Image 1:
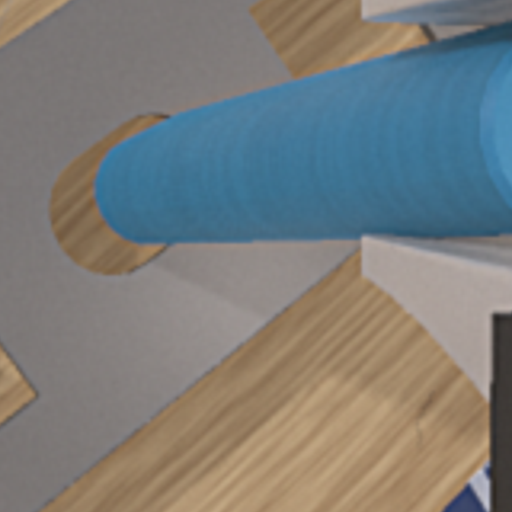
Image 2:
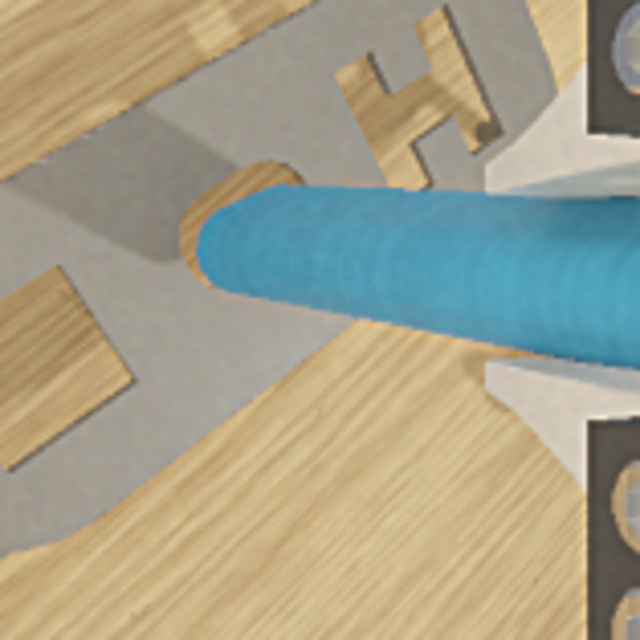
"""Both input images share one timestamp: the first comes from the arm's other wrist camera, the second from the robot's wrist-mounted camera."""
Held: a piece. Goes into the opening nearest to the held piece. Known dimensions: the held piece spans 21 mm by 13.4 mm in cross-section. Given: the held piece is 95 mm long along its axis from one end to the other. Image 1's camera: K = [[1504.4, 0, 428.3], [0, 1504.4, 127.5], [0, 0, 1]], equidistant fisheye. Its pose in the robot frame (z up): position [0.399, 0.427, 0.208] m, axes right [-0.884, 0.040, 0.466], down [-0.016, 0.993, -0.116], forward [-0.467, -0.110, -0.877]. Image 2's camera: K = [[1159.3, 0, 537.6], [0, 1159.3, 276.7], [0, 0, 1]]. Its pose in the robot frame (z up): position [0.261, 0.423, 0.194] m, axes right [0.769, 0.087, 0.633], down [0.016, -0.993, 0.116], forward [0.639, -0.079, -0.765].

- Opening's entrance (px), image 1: [134, 193]
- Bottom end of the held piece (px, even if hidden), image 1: [172, 176]
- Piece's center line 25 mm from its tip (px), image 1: [243, 165]
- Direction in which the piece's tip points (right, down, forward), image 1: [-0.46, 0.08, 0.88]
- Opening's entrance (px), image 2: [248, 224]
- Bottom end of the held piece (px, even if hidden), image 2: [259, 238]
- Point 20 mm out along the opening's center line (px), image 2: [309, 235]
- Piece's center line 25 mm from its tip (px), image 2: [343, 247]
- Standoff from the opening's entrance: 8.7 mm
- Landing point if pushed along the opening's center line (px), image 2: [234, 233]
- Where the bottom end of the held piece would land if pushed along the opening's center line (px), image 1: [151, 182]

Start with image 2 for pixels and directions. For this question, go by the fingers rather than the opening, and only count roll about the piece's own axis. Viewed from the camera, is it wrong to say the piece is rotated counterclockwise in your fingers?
No

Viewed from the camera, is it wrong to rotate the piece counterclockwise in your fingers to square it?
Yes

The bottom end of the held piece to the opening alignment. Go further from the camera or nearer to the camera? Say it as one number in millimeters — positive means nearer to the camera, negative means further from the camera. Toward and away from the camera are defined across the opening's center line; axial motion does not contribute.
-2.1

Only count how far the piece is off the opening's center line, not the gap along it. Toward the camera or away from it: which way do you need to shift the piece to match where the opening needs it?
Away

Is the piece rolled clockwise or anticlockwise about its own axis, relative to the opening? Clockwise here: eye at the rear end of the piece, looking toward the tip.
Clockwise

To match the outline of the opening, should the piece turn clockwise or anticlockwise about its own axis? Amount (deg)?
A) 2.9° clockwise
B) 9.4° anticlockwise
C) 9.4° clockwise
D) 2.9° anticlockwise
B

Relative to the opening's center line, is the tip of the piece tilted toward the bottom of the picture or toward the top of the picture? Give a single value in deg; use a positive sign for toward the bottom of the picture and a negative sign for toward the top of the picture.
2.3

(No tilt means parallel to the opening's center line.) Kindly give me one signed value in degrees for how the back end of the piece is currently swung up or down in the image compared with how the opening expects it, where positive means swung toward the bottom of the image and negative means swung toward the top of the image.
-2.3°

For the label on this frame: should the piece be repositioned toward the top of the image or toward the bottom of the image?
Top

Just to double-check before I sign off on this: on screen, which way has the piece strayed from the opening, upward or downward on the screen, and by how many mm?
Downward, 1.8 mm

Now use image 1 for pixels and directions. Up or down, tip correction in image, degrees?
Down 2.1°

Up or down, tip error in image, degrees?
Up 2.1°

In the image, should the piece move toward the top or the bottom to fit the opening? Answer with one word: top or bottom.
bottom

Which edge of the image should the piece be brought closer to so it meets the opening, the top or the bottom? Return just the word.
bottom
